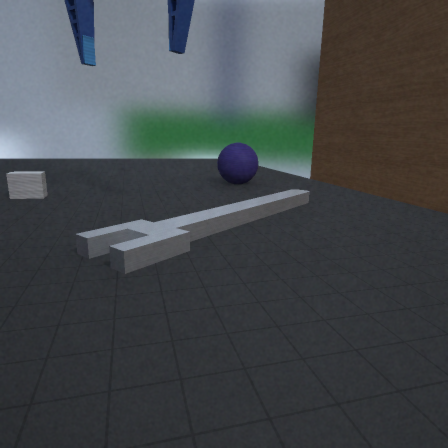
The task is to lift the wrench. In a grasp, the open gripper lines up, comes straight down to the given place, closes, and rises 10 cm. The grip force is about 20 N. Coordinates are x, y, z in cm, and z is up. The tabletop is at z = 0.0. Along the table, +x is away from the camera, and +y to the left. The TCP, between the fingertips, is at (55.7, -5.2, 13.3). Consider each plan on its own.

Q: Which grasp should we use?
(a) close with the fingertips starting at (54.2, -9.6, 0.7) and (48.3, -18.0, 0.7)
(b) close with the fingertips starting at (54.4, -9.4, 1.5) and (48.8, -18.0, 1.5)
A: (a)

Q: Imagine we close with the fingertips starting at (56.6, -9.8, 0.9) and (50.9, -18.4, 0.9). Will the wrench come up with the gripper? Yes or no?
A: Yes

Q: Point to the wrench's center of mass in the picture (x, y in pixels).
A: (226, 216)

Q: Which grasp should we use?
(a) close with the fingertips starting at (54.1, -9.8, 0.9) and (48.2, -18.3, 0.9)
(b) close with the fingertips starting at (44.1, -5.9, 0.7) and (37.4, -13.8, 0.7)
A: (a)
